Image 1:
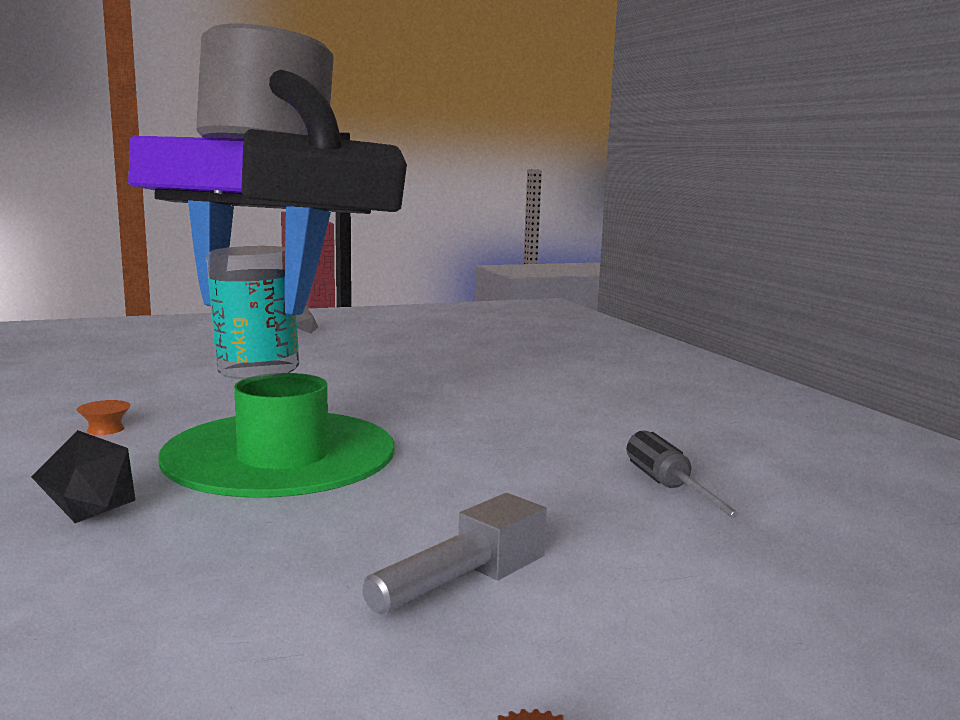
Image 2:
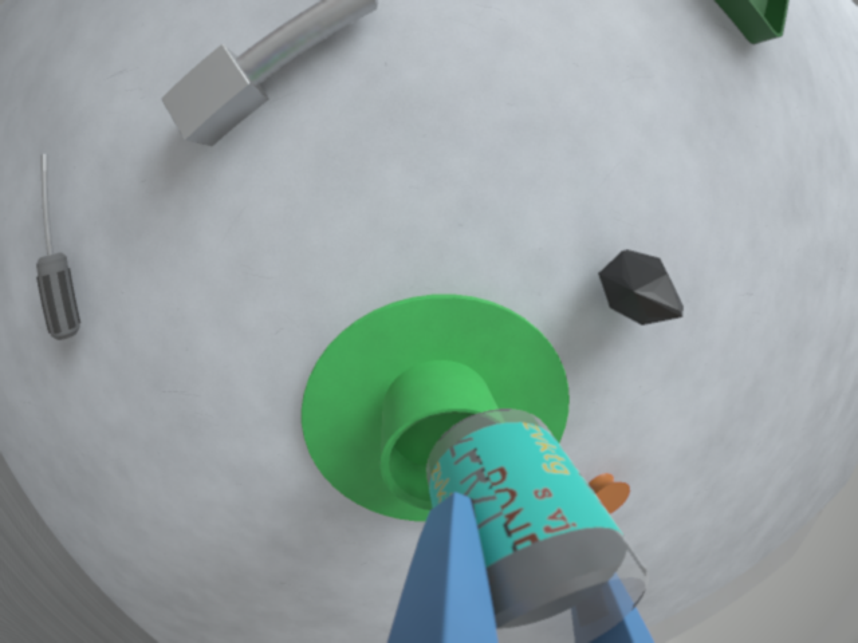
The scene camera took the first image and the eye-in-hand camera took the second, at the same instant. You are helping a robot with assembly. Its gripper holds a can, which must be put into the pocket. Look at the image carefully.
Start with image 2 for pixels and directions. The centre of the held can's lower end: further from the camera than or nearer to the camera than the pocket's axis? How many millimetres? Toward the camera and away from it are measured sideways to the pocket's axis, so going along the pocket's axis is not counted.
Nearer, 8.0 mm

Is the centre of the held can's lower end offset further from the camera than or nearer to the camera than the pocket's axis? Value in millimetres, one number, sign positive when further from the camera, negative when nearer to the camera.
-8.0

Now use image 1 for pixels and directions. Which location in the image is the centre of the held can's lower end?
x=258, y=369

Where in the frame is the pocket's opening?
x=281, y=384

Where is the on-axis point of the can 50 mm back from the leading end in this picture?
x=251, y=282

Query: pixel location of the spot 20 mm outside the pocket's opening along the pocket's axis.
x=280, y=351

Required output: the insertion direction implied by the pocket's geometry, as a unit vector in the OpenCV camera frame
[-0.03, 0.97, 0.24]

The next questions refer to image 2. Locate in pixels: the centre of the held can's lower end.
x=490, y=460

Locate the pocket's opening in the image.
x=449, y=465

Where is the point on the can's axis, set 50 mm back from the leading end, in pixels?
x=539, y=574

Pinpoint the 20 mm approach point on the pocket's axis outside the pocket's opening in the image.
x=456, y=500

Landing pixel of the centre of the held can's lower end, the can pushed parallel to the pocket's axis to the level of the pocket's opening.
x=482, y=439

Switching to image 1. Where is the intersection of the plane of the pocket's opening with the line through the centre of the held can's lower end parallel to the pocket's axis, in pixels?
x=259, y=390
